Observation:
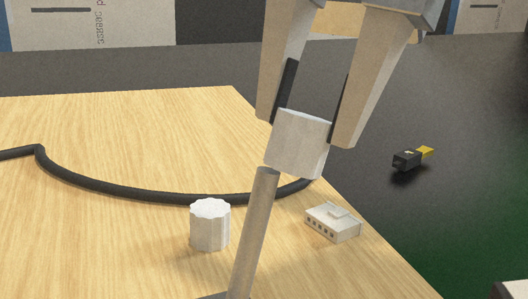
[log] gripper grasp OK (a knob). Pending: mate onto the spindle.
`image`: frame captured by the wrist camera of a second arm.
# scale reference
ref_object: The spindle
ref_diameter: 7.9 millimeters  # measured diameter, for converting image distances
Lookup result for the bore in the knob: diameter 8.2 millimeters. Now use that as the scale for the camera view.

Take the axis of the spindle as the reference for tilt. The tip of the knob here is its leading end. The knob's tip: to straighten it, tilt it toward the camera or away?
Away, by 5°.
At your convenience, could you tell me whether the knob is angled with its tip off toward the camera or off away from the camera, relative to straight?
Toward
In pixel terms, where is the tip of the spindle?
(268, 170)
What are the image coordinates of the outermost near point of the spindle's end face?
(267, 173)
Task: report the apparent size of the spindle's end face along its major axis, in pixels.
24 px
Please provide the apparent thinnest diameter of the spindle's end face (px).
7 px
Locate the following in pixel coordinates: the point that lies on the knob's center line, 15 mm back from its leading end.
(304, 124)
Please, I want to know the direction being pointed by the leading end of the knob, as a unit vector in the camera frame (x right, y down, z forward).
[-0.27, 0.95, 0.16]
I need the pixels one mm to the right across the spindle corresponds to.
3.1
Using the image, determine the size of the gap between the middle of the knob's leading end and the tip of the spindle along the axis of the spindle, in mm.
1.9 mm
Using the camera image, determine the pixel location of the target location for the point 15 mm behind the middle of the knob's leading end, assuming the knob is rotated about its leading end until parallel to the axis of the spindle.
(302, 124)
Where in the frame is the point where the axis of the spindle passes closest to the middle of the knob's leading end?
(270, 164)
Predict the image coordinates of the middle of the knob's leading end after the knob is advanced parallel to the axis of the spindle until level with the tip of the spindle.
(289, 174)
